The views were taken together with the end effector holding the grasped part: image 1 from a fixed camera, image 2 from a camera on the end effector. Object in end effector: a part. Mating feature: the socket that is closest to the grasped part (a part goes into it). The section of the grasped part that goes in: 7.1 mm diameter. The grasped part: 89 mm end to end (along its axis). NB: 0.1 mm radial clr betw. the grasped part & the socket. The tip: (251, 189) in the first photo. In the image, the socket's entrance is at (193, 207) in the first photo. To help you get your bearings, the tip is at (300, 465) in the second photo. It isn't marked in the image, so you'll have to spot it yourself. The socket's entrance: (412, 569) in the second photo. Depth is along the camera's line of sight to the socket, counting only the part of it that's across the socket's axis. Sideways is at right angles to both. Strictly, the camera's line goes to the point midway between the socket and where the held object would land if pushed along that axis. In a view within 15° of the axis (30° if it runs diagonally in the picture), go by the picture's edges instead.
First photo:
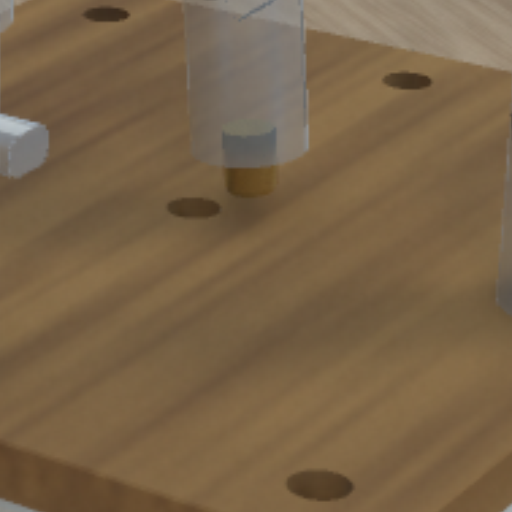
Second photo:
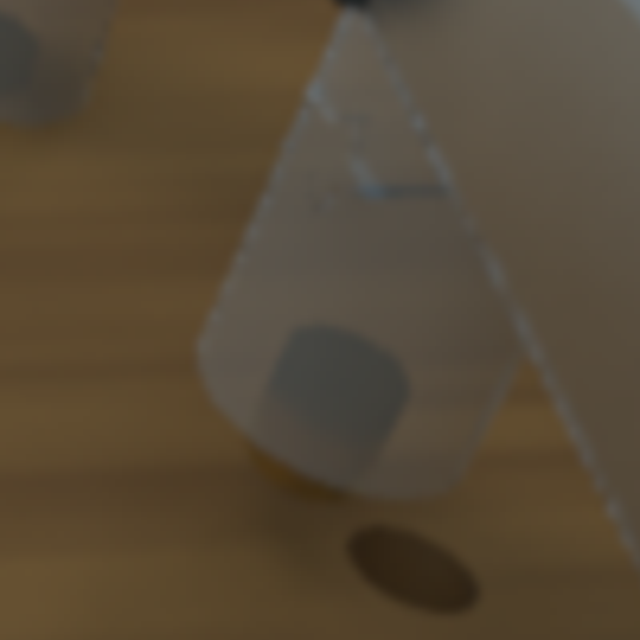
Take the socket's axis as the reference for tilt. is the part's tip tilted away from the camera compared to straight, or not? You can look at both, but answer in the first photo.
no
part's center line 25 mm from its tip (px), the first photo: (243, 13)
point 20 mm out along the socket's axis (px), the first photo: (198, 70)
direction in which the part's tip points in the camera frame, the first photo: [0.11, 0.93, 0.34]
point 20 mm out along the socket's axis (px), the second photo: (509, 320)
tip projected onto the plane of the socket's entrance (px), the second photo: (289, 498)
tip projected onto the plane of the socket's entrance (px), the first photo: (250, 208)
